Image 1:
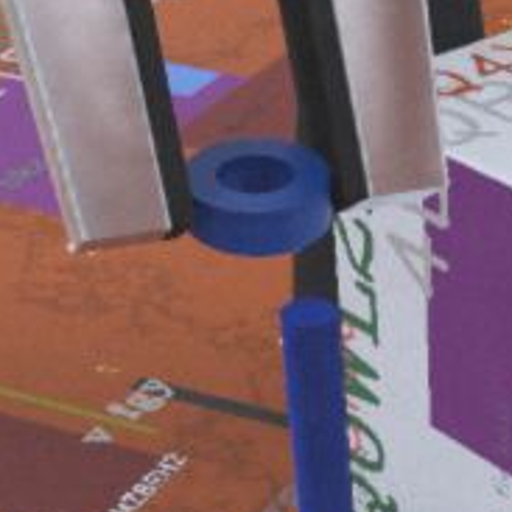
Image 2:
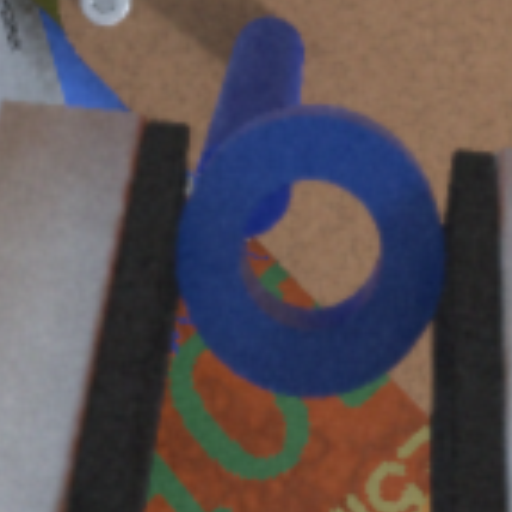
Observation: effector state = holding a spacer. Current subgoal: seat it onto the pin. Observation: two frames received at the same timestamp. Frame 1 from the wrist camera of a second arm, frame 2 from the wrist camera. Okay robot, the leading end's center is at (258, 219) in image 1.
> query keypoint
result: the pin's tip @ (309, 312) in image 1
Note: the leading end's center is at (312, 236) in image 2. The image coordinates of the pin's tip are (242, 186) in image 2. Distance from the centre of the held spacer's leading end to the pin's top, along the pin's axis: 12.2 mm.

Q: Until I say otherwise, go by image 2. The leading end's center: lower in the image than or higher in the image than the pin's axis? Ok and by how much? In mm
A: 0.1 mm higher
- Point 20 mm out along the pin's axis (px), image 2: (225, 276)
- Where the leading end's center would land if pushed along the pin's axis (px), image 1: (268, 322)
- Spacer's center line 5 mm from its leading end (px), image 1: (255, 176)
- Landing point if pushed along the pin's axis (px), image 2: (314, 185)
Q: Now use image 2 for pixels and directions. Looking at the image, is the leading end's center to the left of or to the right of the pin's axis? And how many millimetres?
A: 4.7 mm right
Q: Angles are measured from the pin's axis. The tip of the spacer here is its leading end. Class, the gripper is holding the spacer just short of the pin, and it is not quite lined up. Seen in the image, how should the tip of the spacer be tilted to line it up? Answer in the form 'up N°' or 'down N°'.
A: up 4°
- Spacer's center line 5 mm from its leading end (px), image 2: (310, 253)
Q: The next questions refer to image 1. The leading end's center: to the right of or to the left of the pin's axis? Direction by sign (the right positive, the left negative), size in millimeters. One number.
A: -4.5
